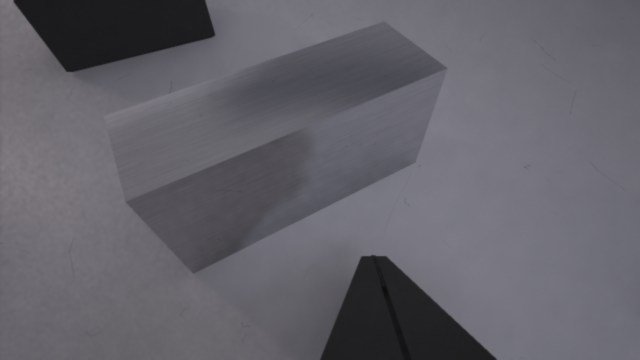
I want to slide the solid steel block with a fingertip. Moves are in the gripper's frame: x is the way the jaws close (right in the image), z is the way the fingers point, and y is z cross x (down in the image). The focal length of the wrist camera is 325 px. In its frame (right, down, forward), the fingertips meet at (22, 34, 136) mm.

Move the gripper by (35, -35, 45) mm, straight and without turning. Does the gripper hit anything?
No.
